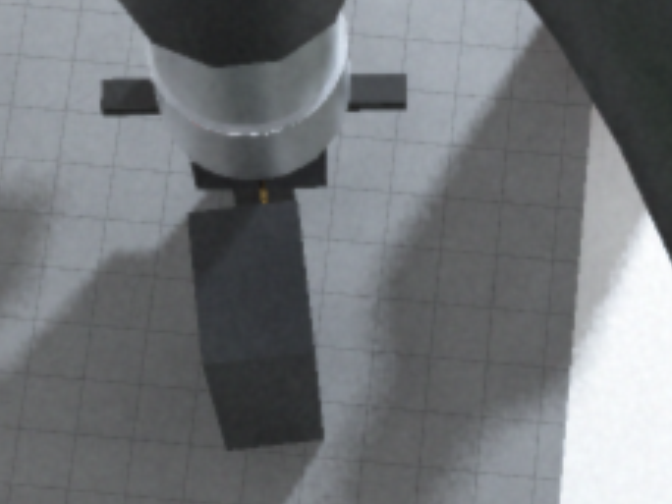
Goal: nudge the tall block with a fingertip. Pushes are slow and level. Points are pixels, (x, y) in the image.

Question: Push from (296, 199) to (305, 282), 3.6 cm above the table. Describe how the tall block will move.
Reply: It slides, and turns clockwise by about 5° (seen from above).

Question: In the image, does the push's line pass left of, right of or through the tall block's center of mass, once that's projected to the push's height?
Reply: Right of it

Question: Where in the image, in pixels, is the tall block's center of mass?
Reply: (260, 333)
